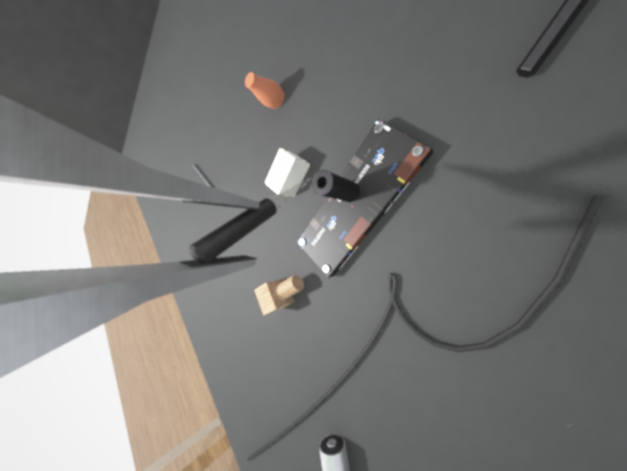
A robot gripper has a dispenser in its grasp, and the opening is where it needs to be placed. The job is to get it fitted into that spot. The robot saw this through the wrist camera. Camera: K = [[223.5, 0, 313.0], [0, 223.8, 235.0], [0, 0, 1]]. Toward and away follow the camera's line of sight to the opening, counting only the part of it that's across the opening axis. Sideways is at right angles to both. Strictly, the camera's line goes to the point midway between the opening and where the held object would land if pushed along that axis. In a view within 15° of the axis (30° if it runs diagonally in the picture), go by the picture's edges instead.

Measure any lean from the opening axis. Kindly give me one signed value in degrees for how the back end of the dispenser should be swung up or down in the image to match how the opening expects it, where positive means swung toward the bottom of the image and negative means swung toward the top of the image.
-30.5°
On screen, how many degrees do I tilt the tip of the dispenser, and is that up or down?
30.5°, down
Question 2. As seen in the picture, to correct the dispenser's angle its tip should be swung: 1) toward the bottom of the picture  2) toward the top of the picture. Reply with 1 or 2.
1
